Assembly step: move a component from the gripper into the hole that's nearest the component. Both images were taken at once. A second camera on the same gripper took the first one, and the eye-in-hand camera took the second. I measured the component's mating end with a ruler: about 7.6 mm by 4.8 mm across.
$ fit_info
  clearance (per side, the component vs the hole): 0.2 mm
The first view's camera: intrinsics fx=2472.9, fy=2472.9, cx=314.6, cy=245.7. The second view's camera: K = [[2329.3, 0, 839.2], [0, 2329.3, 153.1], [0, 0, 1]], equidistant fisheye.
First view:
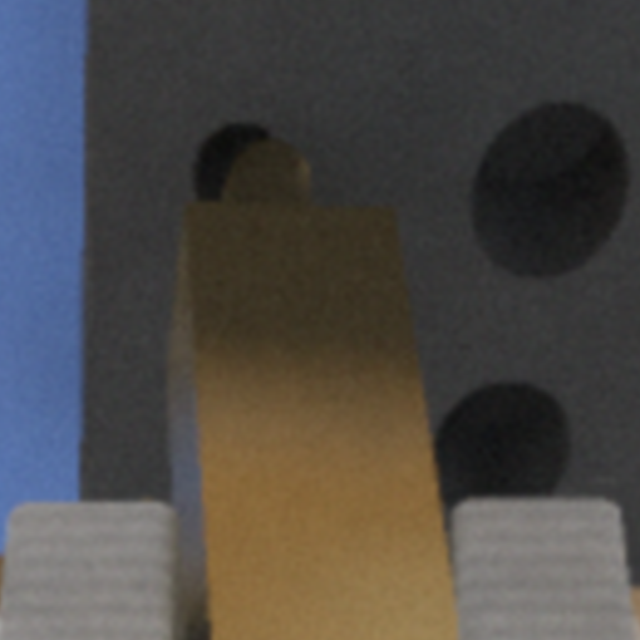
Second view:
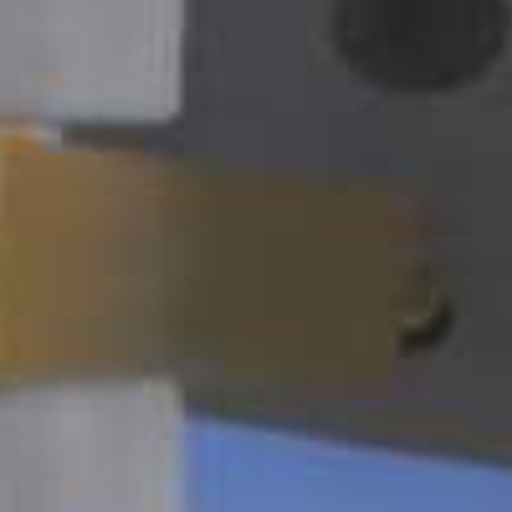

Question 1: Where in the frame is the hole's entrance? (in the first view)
(240, 177)

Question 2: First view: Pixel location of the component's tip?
(266, 186)

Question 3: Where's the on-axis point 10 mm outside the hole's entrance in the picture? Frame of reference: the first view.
(237, 303)

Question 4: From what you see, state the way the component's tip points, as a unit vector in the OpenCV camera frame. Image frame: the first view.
[-0.08, -0.69, 0.72]

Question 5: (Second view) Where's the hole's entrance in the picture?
(398, 310)

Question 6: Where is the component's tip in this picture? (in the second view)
(400, 286)

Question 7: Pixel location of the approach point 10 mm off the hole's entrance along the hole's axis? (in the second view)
(294, 316)

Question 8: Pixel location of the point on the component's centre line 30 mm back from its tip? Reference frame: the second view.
(53, 255)

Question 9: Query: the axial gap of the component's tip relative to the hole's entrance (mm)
0 mm

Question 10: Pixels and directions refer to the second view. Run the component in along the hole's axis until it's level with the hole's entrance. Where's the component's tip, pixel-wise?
(403, 286)

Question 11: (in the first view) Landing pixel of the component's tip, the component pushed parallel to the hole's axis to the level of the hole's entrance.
(267, 182)

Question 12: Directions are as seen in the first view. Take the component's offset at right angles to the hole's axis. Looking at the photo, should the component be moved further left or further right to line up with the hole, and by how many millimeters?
Further left, 1 mm

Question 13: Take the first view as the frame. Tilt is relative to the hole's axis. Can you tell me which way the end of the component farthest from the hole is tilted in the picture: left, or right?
Right

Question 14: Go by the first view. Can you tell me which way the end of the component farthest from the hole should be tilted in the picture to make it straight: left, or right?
Left

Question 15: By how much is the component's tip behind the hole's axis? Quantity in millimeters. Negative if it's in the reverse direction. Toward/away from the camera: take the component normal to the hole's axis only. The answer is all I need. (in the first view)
0

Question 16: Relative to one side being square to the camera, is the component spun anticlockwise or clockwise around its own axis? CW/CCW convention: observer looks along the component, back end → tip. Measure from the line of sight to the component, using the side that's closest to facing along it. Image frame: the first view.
Clockwise
